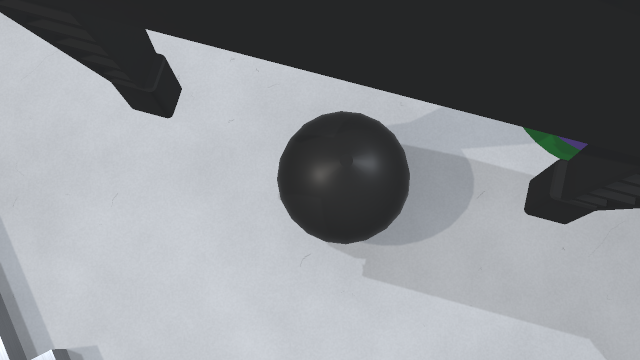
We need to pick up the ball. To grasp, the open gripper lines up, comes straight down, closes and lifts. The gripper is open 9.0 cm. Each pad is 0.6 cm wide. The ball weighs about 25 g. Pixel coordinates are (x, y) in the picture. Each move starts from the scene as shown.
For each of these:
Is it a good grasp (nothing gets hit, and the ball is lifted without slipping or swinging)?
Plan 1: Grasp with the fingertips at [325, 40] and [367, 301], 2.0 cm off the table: Yes.
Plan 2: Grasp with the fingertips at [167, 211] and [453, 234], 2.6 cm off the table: No.
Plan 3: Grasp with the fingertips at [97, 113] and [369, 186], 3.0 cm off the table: No.
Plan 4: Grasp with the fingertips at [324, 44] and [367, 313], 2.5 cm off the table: Yes.
